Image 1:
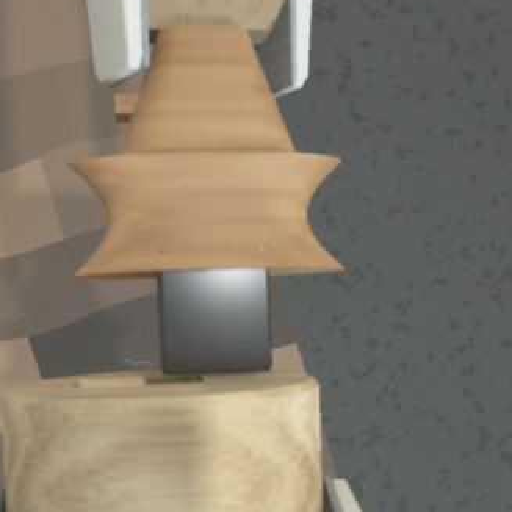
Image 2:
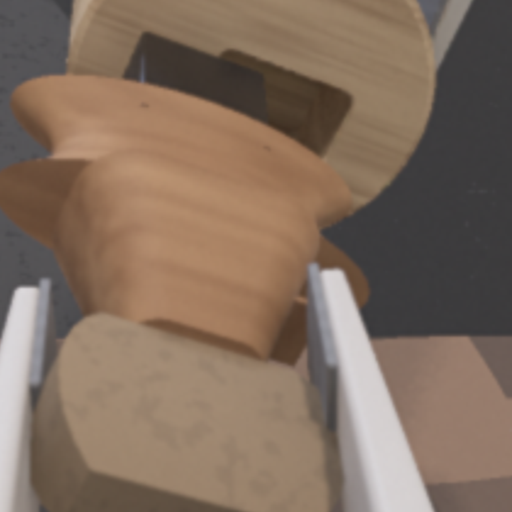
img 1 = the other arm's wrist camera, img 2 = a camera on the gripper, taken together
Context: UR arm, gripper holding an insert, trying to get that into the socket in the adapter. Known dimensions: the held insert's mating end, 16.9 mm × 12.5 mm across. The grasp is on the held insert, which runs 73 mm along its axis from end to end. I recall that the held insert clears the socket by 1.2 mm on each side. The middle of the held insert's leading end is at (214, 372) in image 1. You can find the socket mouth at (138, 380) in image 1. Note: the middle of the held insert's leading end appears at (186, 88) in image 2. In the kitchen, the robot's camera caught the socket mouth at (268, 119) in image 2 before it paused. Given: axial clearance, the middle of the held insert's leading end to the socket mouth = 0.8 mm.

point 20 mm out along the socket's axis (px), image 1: (133, 254)
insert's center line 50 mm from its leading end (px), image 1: (202, 57)
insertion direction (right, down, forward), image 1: [0.04, 1.00, 0.08]
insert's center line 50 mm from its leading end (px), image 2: (187, 345)
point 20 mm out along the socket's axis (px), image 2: (282, 198)
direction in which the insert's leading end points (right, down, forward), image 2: [-0.06, -0.49, 0.87]
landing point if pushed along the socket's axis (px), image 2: (185, 85)
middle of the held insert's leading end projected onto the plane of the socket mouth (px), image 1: (214, 377)
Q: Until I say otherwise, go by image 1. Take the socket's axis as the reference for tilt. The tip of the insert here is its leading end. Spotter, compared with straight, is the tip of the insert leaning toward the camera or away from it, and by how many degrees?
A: Toward the camera, 4°
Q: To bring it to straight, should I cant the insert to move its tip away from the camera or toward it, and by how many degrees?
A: Tip away from the camera, 4°
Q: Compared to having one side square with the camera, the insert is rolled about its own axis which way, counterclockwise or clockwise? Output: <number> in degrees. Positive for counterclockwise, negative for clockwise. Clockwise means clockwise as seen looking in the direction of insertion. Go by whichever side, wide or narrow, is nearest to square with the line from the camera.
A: 6
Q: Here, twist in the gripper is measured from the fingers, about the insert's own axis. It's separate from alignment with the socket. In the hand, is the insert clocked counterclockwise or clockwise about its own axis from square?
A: clockwise
